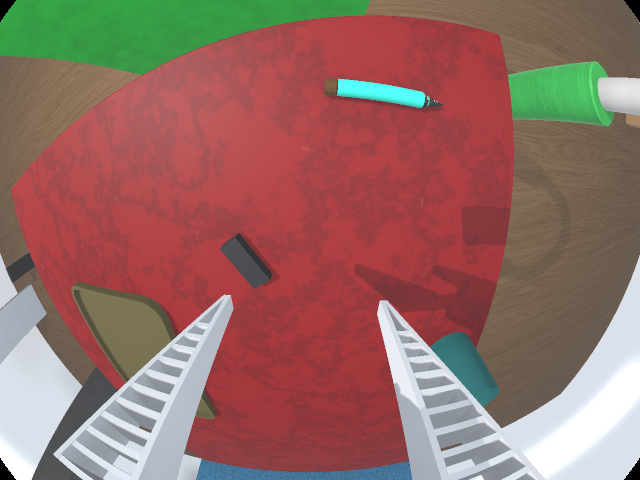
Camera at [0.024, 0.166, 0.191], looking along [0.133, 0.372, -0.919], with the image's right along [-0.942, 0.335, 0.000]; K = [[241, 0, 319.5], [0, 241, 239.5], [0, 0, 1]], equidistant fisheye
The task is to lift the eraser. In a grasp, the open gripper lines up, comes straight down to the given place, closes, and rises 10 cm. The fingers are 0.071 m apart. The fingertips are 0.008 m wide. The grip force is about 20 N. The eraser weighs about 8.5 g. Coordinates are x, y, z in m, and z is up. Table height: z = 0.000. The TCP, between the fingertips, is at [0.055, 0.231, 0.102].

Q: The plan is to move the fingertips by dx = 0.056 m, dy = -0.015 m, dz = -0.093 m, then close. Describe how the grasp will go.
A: A finger catches its edge, and pushes it aside.

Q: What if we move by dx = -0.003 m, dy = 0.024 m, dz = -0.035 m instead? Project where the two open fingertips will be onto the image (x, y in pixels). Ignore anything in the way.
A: [271, 296] and [380, 298]

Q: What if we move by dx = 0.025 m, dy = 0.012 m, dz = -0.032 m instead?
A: [225, 294] and [333, 300]

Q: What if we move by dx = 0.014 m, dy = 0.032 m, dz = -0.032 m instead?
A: [252, 313] and [358, 317]

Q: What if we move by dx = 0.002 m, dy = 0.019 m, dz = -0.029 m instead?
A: [257, 297] and [371, 300]
